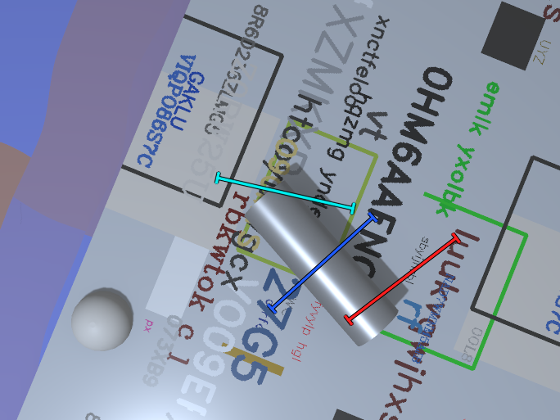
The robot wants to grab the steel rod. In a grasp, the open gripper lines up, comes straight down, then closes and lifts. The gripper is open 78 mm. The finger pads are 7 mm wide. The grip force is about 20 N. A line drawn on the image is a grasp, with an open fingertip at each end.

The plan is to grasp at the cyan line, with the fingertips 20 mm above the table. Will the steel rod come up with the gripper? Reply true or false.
false
